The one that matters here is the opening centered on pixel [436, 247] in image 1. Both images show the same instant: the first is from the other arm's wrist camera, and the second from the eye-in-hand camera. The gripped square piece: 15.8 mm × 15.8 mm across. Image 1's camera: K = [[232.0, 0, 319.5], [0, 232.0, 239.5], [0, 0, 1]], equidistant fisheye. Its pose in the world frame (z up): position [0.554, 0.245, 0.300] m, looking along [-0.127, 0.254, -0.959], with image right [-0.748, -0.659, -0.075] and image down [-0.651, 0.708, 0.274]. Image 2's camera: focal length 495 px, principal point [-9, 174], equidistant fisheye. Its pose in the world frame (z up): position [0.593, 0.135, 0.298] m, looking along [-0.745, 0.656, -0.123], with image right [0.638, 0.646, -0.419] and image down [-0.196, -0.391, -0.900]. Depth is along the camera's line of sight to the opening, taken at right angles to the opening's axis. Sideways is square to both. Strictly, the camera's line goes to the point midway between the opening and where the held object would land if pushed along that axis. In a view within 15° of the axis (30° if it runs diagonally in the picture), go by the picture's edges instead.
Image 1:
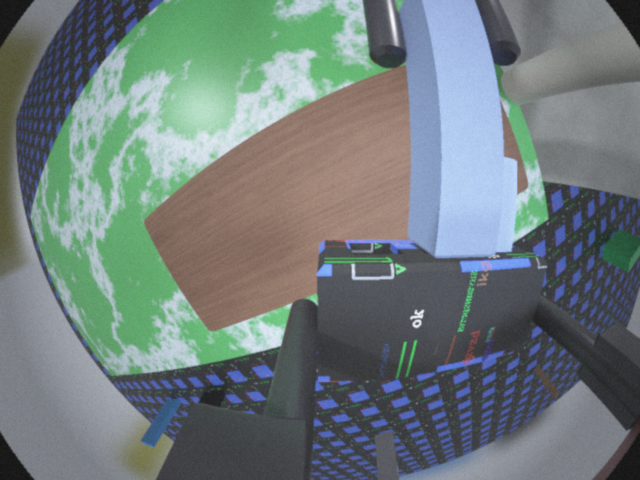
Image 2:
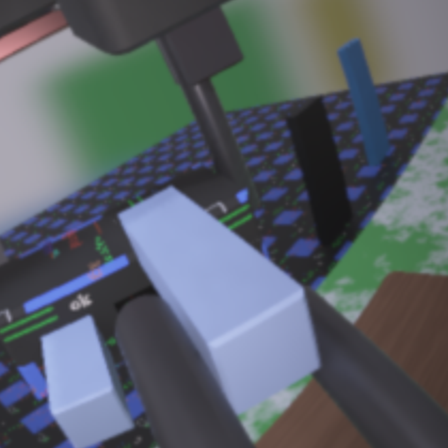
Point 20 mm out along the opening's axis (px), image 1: [440, 191]
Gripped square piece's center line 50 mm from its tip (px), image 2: [230, 310]
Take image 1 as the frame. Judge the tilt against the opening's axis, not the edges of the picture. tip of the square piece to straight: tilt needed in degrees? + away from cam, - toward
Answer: -2°
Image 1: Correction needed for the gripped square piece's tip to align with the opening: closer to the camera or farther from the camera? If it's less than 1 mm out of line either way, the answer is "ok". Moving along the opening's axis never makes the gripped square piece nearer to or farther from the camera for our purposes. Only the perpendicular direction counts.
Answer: Farther
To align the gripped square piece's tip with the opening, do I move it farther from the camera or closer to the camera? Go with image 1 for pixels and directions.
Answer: Farther
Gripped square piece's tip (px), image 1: [449, 247]
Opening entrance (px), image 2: [147, 312]
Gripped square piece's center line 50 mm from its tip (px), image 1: [444, 44]
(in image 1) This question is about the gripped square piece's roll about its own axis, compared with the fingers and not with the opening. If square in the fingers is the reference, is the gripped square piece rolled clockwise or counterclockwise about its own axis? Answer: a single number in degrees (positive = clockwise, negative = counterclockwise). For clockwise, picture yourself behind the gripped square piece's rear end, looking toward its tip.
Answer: -29
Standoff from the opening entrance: 6.5 mm
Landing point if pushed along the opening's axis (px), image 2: [149, 217]
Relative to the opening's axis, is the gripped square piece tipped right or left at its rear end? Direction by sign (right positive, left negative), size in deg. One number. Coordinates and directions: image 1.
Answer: 1
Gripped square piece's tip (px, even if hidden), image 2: [155, 225]
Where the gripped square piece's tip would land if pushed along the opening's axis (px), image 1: [445, 274]
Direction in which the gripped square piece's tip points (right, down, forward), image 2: [0.05, -0.20, 0.98]
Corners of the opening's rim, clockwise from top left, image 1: [408, 242], [444, 242], [466, 252], [425, 253]
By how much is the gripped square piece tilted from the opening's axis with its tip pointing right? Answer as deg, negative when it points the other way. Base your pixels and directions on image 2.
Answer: 1
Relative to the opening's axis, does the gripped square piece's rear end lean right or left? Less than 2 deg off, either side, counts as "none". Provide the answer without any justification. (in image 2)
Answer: none
